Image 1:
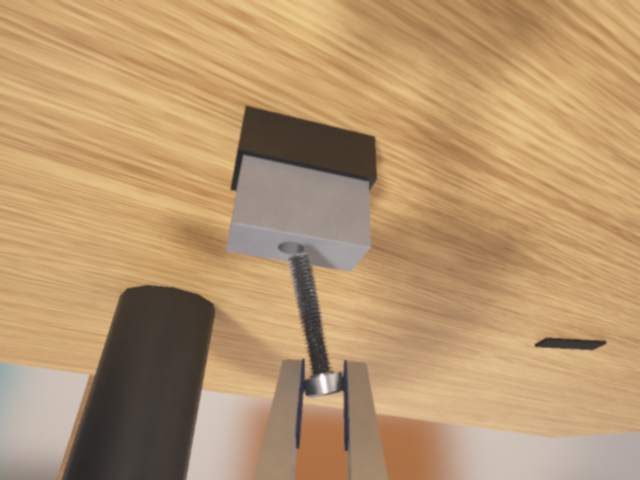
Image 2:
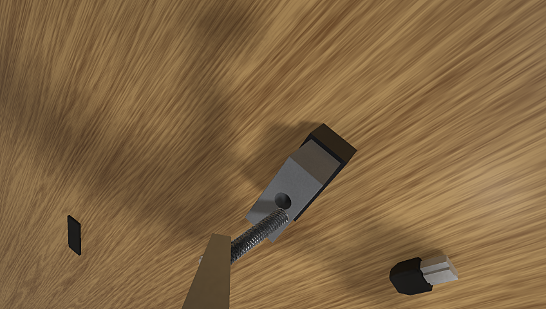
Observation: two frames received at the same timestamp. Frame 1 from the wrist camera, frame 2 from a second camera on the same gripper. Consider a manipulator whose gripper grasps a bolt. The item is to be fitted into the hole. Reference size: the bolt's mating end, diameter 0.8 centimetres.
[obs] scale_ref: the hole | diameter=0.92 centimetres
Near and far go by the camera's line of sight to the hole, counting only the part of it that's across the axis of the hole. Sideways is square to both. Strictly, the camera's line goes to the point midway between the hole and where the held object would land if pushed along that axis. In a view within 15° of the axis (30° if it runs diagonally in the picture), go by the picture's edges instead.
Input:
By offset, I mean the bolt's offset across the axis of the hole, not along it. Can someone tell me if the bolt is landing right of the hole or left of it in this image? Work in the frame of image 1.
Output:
It's landing right of it.
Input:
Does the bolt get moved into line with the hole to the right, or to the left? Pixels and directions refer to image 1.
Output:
left
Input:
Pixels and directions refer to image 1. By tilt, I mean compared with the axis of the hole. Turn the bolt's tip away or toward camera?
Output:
away
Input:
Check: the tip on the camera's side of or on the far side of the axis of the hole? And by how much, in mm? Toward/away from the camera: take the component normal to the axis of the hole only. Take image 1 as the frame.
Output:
camera's side, 4.0 mm
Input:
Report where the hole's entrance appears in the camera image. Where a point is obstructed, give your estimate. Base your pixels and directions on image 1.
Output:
(291, 248)
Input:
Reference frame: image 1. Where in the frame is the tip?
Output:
(298, 256)
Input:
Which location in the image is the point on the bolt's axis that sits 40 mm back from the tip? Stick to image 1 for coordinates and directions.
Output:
(323, 380)
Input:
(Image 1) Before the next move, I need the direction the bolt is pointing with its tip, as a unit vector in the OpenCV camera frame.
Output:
[-0.20, -0.94, 0.29]
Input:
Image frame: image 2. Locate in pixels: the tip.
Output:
(283, 214)
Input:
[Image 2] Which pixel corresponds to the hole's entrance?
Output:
(282, 201)
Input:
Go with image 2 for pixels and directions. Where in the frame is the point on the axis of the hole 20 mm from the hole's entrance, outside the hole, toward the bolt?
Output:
(262, 221)
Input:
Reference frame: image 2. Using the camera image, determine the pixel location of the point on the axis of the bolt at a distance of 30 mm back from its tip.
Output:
(234, 250)
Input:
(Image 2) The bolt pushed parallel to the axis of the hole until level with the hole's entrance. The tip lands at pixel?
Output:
(287, 209)
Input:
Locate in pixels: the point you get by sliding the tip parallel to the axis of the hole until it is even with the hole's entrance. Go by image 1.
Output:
(299, 243)
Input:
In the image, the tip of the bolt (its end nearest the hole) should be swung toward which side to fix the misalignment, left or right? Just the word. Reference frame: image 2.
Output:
left
